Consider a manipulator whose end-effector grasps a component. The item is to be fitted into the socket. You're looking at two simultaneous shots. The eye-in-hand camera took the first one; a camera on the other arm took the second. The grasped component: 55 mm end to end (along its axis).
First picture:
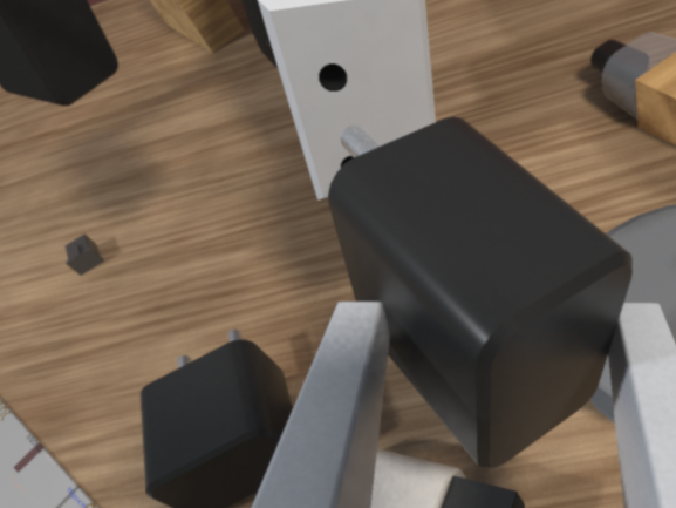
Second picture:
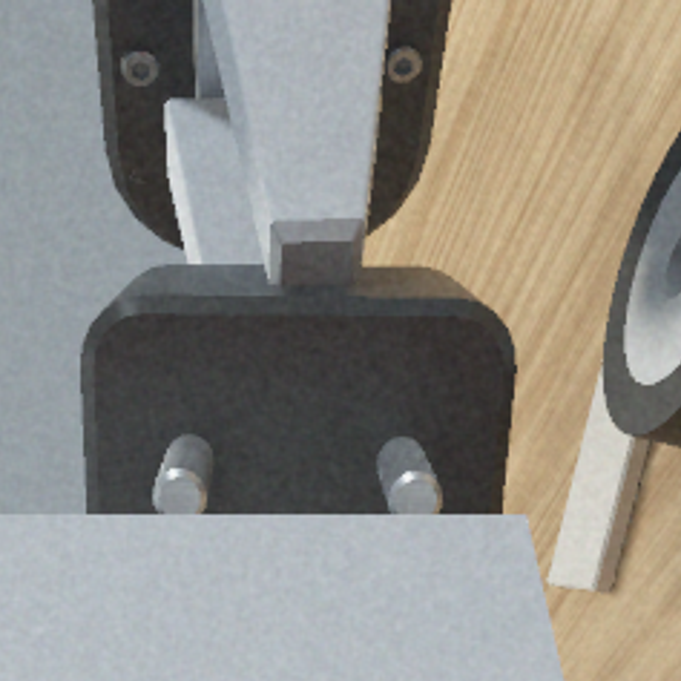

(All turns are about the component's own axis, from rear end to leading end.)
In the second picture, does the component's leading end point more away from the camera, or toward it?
toward
